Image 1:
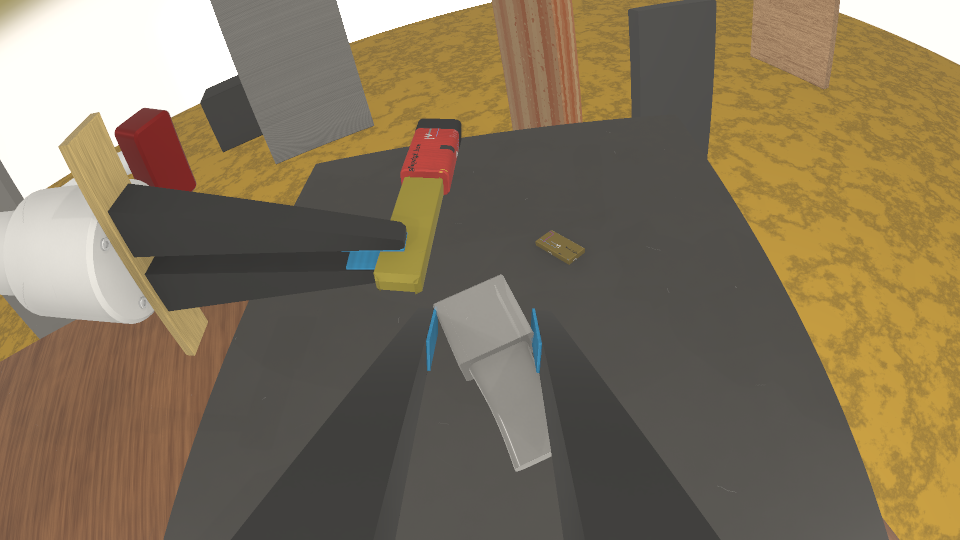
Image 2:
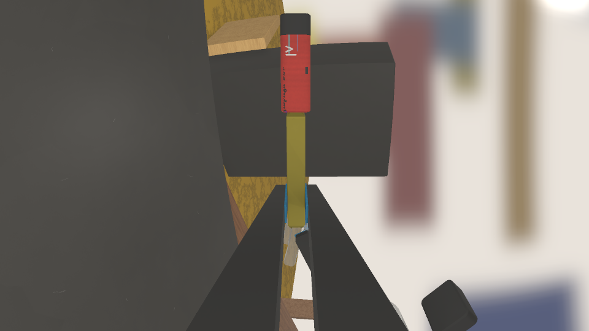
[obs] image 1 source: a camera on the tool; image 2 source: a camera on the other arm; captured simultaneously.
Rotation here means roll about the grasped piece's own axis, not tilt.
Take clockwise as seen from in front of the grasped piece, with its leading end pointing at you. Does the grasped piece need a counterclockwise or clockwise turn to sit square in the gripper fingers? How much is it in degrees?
Counterclockwise, 9°

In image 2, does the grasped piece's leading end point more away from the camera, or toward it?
Toward
